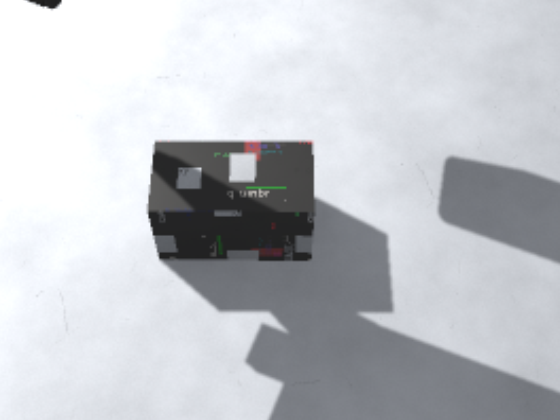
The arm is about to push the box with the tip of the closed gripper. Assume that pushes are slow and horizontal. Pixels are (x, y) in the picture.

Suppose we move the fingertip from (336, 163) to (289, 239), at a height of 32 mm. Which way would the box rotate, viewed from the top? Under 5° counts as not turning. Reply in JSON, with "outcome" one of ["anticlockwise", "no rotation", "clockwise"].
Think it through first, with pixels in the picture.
In the picture, it goes mostly down.
The center of mass is at (234, 201). Projected to the push's height, it's at (233, 195).
The push's line passes right of the center of mass.
Pushing down, right of the center of mass, turns it clockwise.
Answer: {"outcome": "clockwise"}
